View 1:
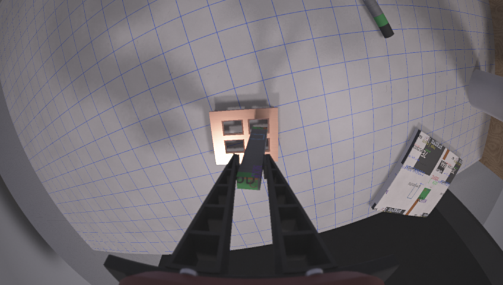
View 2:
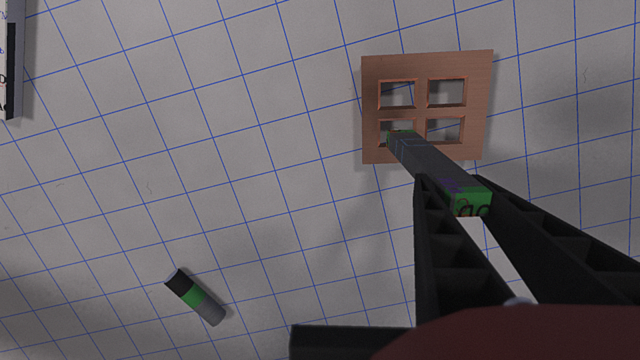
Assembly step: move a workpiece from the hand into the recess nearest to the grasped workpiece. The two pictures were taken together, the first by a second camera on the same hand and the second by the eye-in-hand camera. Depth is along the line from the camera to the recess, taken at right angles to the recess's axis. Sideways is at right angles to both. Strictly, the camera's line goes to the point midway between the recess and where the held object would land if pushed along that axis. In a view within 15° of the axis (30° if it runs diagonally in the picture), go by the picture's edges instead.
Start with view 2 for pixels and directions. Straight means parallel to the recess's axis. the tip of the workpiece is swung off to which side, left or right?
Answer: left
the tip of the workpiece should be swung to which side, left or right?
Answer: right
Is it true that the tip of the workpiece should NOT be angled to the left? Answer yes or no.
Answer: yes
